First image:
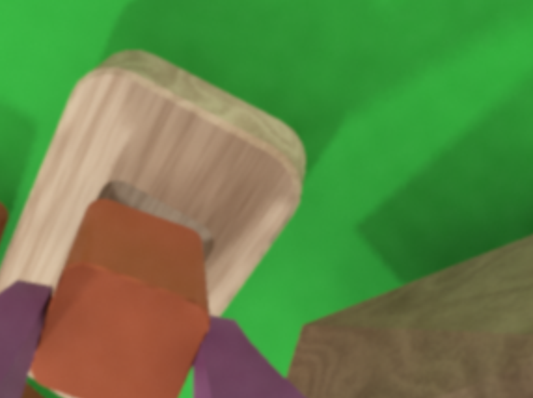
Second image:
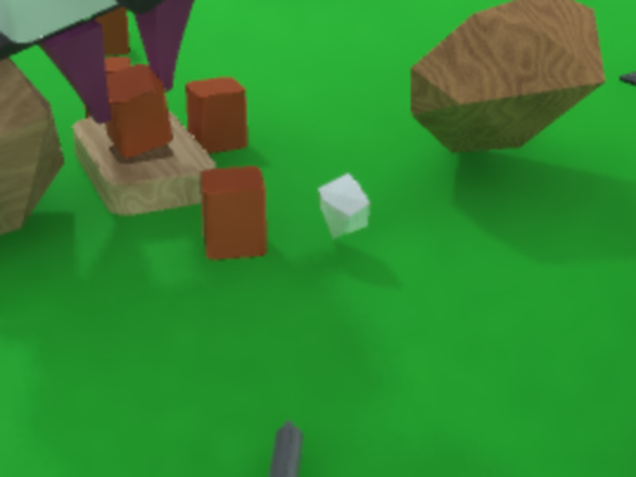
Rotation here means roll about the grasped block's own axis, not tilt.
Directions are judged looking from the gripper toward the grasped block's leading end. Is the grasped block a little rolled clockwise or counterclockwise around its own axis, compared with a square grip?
Clockwise

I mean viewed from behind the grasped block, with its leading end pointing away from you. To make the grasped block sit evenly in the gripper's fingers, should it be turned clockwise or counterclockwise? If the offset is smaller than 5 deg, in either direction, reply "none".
Counterclockwise

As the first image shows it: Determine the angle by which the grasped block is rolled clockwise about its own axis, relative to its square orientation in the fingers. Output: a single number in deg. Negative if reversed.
11
